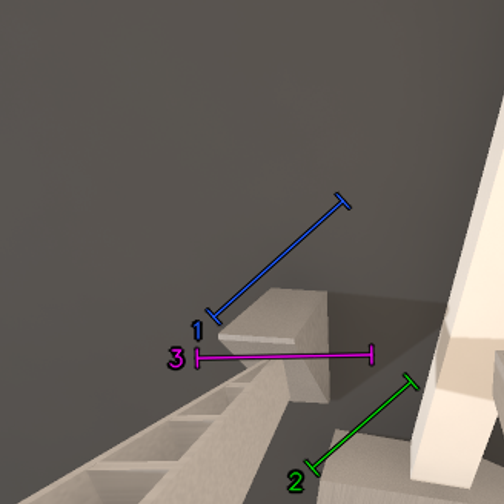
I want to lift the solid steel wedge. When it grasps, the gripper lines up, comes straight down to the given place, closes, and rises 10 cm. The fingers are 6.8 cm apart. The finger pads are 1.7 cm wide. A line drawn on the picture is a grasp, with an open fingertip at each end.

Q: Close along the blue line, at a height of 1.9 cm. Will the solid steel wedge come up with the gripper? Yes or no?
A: No
